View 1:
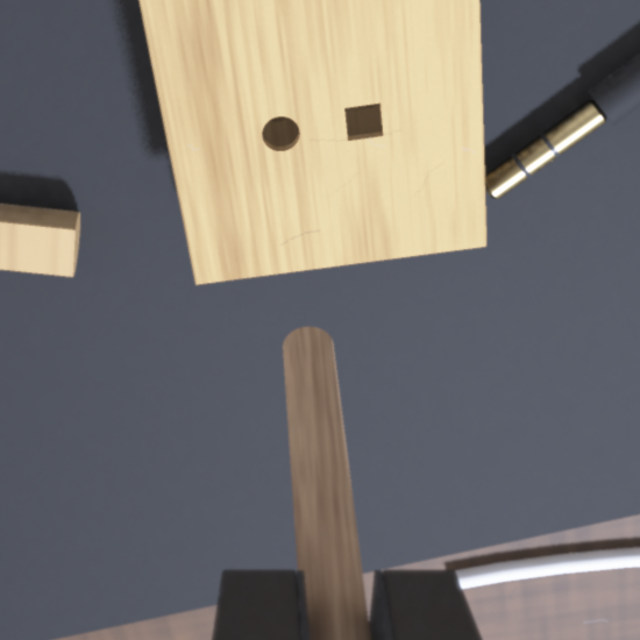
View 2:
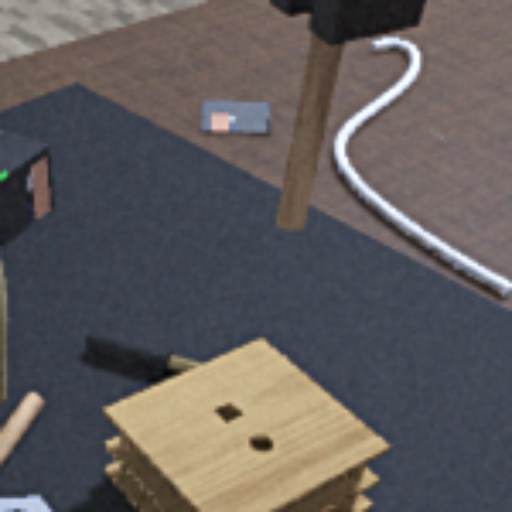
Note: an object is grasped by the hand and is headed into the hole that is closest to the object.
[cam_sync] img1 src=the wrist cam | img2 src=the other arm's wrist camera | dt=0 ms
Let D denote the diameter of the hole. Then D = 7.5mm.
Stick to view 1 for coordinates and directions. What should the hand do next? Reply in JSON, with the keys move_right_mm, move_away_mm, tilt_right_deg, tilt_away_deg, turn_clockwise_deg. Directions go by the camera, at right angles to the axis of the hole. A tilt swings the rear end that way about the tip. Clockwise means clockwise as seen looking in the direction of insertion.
{"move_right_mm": -0.5, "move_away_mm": 1.3, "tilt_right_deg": 1, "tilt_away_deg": -3, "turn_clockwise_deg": 0}
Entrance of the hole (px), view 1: [280, 134]
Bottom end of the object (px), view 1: [308, 346]
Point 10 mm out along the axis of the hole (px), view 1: [283, 155]
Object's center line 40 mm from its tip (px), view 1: [330, 583]
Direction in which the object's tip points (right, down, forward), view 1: [0.00, -0.58, 0.82]
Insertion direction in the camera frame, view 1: [0.00, -0.53, 0.85]
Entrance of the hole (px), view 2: [261, 443]
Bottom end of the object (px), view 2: [290, 223]
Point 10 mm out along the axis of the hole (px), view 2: [265, 419]
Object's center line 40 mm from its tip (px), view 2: [326, 45]
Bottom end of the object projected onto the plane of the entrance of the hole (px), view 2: [256, 443]
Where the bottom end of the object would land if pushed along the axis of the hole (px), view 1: [283, 127]
